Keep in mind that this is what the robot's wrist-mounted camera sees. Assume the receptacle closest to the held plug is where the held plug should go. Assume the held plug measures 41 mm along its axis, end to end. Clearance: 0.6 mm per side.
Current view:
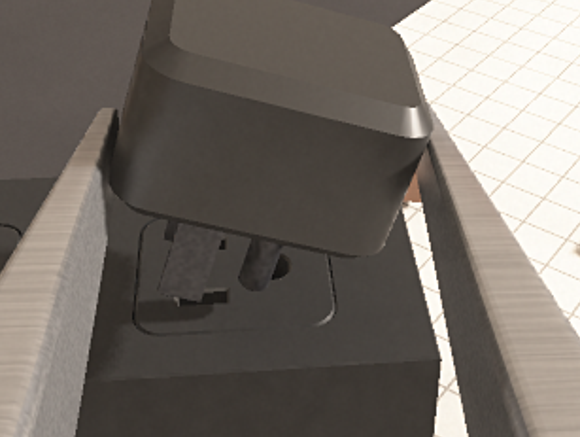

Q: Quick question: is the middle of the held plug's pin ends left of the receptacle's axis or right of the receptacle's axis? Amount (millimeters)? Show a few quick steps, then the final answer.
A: Tip at x=214, y=275, receptacle at x=234, y=267
Gap along the axis ≈ 6.4 mm
Pushed straight in, it lands at x=216, y=306
Its miss has a component of 19.8 px left
Scale that way ≈ 6.42 px/mm
Offset = 19.8 / 6.42 = 3.1 mm
Final answer: 3.1 mm left

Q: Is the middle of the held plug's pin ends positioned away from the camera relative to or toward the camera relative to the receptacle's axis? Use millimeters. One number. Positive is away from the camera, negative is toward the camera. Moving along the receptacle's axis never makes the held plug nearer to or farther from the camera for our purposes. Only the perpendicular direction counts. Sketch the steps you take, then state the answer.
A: Tip at x=214, y=275, receptacle at x=234, y=267
Gap along the axis ≈ 6.4 mm
Pushed straight in, it lands at x=216, y=306
Its miss has a component of 38.0 px toward the camera
Scale that way ≈ 4.34 px/mm
Offset = 38.0 / 4.34 = 8.8 mm
Final answer: -8.8

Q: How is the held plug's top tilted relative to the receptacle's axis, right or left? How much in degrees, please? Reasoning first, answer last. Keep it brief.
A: Tip at x=214, y=275
30 mm back along its center line: x=271, y=107
If it were straight, that would be at x=205, y=105
The difference has a component of 66.3 px right
At about 7.4 px/mm, that's 66.3 / 7.4 = 9.0 mm
Its top leans asin(9.0 / 30) = 17° that way, so its tip points left
Final answer: 17° right
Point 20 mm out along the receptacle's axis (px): x=230, y=165
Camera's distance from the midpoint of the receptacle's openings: 16.7 cm
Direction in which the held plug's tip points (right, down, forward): [-0.31, 0.84, 0.44]
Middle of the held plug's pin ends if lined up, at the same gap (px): x=233, y=236
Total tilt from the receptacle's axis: 17°
